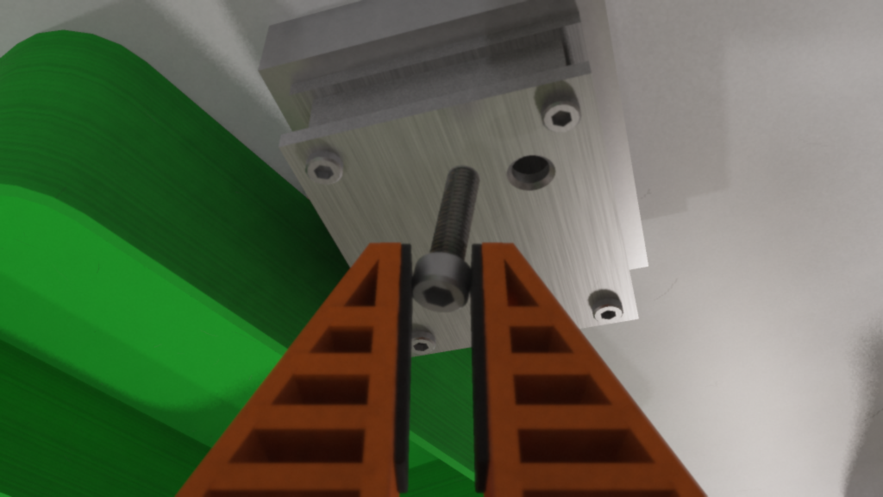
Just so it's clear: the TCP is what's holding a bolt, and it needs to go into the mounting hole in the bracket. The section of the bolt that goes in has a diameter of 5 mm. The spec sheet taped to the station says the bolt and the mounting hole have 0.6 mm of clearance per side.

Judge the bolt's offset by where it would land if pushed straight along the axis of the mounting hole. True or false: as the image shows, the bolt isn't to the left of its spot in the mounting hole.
False
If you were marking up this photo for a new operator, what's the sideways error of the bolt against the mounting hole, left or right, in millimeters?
Left, 10.3 mm
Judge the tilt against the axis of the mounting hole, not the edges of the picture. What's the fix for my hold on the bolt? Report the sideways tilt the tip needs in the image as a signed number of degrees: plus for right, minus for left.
-9°
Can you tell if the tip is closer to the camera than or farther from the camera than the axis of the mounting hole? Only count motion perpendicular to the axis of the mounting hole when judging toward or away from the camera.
closer
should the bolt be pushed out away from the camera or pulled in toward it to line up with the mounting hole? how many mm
pushed out away from the camera, 8.2 mm
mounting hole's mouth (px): (531, 173)
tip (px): (464, 176)
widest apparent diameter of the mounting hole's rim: 39 px
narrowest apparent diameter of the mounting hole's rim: 28 px
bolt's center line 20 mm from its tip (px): (441, 280)
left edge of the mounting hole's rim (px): (511, 174)
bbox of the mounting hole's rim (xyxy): [512, 158, 550, 186]
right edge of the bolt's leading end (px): (480, 177)
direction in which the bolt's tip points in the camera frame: [0.16, -0.74, 0.65]
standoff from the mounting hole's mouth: 0.83 cm
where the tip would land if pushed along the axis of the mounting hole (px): (463, 139)
